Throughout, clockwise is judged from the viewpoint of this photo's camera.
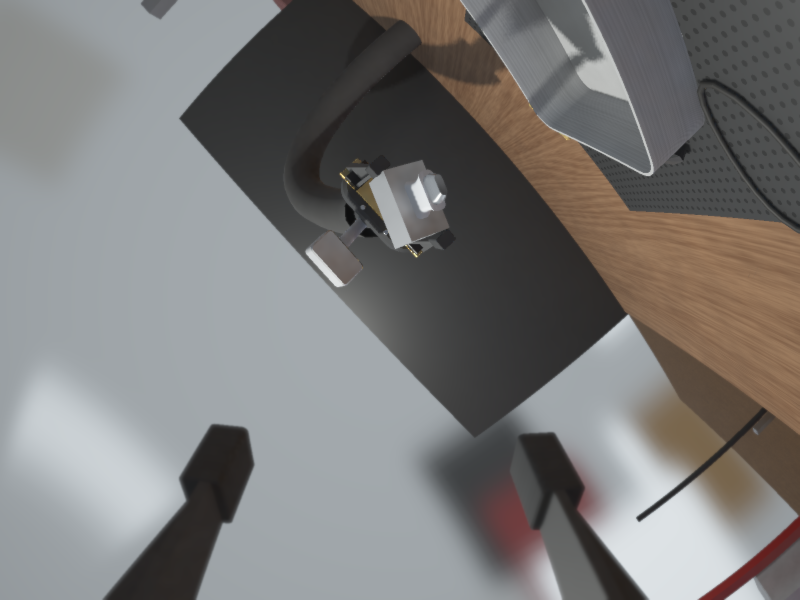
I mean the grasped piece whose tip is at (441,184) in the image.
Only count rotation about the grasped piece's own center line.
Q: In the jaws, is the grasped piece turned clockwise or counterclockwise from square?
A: Clockwise
